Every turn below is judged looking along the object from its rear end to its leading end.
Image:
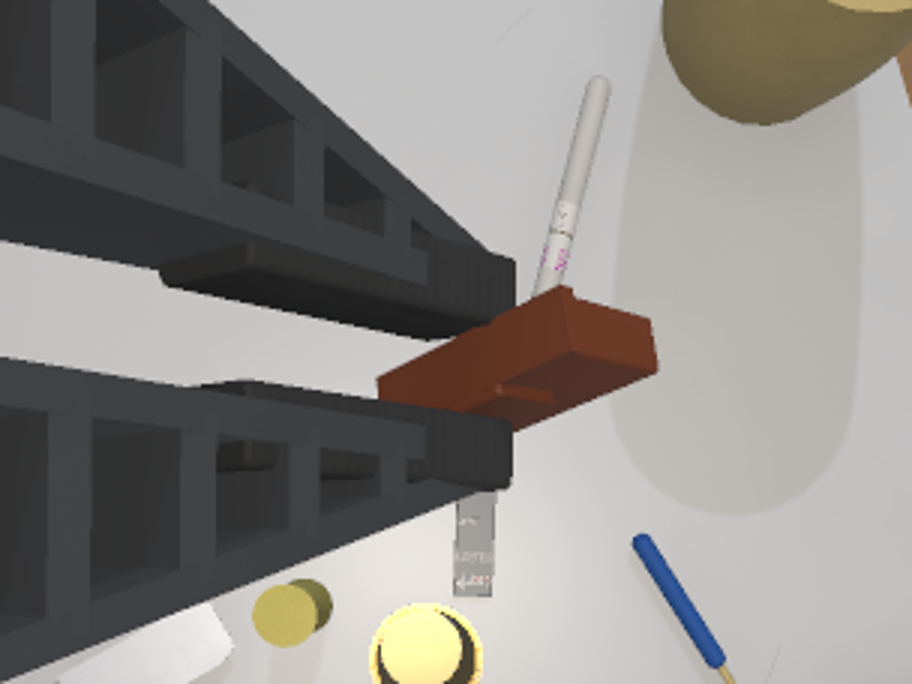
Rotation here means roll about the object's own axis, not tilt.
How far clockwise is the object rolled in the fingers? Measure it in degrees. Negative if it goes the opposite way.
-14
